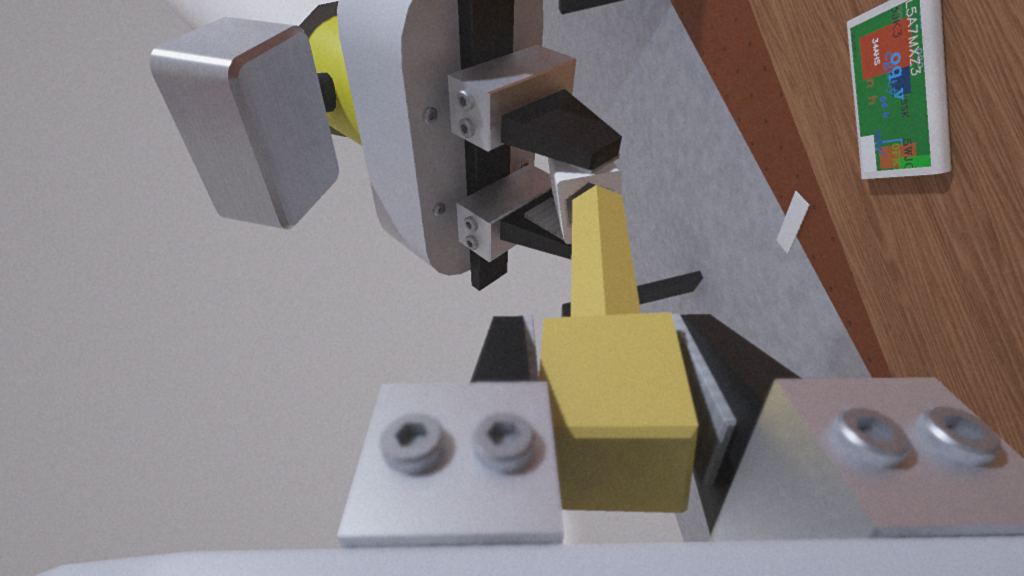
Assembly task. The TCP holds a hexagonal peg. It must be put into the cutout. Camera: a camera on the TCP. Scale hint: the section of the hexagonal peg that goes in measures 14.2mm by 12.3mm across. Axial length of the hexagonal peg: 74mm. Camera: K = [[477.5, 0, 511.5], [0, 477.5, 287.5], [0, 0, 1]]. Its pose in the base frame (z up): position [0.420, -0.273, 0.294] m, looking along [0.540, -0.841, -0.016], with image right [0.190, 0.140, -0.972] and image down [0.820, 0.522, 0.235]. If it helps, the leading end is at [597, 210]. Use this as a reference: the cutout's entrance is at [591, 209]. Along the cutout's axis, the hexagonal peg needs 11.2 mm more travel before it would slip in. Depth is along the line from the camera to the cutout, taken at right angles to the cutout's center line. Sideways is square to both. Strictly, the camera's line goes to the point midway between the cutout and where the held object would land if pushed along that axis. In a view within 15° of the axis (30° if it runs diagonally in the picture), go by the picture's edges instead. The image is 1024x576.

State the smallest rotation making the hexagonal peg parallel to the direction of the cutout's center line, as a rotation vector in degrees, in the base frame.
[-8, 0, 3]
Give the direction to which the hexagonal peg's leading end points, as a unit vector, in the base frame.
[-0.06, -0.96, -0.26]
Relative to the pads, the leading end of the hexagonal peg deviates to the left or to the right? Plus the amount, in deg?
7° right
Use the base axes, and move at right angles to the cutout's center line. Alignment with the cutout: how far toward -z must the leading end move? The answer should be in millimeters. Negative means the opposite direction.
0
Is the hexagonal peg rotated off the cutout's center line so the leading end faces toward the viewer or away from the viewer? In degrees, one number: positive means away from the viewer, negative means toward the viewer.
-1
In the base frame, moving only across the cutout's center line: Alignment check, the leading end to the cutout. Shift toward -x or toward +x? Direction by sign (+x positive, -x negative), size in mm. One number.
5
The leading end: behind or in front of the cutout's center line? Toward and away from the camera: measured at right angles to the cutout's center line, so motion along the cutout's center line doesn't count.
in front
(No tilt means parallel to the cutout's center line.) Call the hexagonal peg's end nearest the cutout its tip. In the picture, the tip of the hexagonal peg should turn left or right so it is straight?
left
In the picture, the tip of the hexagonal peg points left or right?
right
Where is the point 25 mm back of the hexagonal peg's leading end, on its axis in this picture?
[601, 266]
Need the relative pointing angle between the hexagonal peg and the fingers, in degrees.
9
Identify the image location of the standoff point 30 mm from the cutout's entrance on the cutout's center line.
[612, 262]
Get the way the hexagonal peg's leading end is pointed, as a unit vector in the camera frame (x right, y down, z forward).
[0.11, -0.61, 0.78]
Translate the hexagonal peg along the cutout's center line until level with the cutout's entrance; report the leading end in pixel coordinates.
[590, 193]
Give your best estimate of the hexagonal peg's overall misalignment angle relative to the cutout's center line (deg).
9
